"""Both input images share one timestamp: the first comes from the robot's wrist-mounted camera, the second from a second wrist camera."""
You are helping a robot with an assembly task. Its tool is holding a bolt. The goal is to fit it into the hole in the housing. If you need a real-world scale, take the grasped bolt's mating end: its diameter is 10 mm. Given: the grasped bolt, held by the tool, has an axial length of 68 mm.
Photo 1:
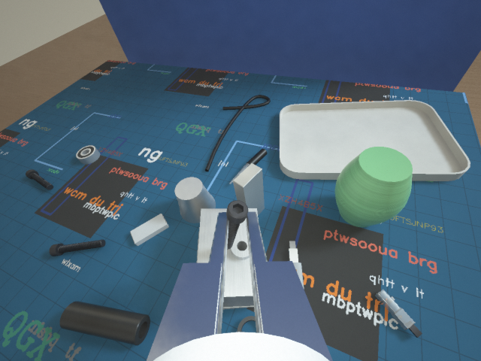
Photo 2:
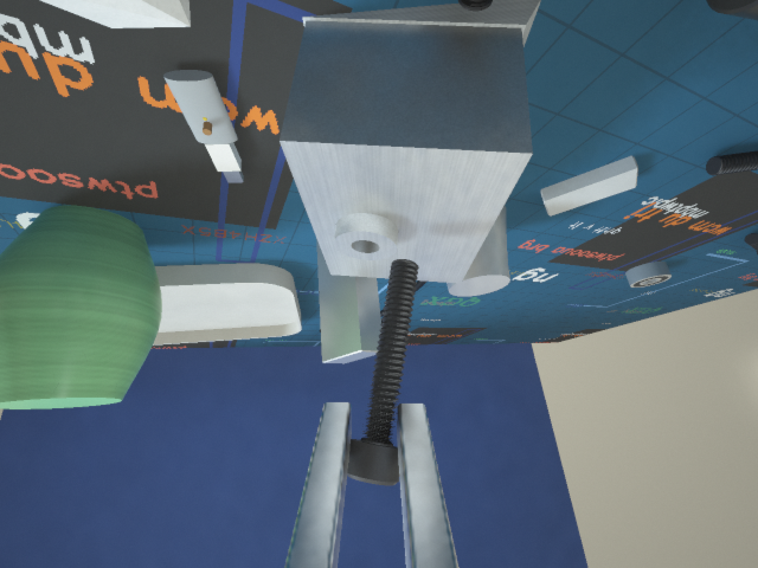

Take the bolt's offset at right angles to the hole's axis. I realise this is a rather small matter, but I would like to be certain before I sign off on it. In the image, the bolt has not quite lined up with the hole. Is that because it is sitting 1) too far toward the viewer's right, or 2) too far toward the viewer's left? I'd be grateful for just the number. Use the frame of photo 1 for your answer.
2
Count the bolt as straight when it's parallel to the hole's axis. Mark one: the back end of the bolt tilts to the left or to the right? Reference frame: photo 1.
right
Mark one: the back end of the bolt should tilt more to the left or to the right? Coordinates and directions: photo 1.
left
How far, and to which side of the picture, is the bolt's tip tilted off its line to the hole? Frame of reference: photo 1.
5° to the left
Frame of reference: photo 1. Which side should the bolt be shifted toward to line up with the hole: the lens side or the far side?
the far side
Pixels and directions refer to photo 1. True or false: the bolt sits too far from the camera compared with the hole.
False
